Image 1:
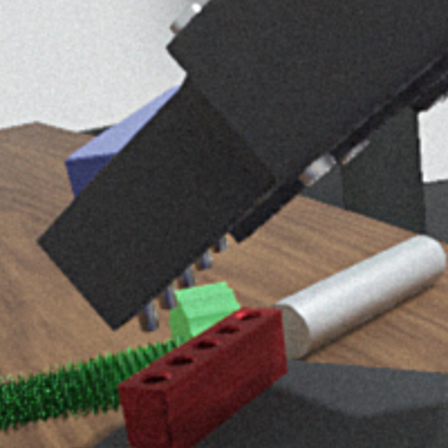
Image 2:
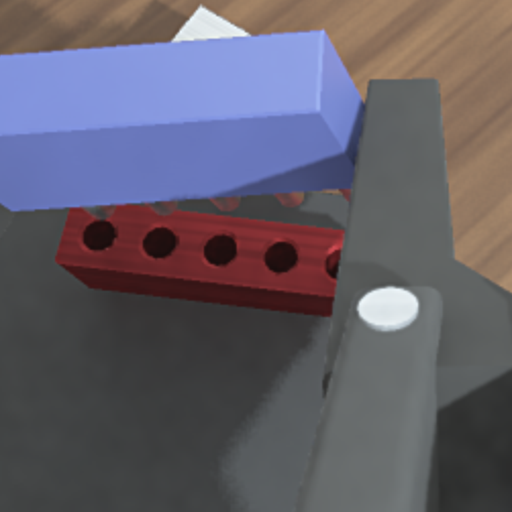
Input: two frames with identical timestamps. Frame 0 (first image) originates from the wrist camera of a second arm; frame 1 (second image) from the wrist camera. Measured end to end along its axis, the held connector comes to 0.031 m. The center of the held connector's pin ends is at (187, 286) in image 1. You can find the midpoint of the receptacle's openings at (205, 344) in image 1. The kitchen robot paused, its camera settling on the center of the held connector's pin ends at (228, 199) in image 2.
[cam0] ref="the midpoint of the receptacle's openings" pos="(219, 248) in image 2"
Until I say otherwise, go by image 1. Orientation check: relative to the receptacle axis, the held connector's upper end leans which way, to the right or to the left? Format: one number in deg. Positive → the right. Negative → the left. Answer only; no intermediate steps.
-5
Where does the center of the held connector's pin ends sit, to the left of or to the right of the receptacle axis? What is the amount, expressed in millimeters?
1.7 mm left
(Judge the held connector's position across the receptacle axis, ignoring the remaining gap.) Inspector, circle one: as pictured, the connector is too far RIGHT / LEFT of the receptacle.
Left
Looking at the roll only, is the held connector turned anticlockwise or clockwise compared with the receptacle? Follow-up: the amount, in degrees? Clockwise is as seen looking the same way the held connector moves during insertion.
8 degrees anticlockwise
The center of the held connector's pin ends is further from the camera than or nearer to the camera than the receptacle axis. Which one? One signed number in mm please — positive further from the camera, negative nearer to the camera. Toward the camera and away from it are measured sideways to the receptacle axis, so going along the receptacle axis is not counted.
4.1
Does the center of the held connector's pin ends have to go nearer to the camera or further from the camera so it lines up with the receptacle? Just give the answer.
nearer
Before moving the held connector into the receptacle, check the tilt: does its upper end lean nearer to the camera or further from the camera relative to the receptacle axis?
nearer
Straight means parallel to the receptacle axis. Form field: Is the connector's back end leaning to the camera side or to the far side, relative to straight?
The back end leans 7° to the camera side.
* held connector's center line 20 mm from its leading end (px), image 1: (161, 178)
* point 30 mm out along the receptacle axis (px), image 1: (182, 174)
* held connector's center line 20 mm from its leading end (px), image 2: (161, 132)
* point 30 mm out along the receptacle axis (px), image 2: (155, 165)
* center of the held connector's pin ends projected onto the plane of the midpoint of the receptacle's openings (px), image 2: (244, 224)
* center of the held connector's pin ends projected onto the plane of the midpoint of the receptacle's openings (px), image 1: (194, 338)
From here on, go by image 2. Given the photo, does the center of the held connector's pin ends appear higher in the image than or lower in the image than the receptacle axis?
higher
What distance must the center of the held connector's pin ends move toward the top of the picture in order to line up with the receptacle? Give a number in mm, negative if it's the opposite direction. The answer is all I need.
-3.4
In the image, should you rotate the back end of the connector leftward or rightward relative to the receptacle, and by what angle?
Rightward, 8°
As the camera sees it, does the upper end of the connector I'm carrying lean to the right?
No
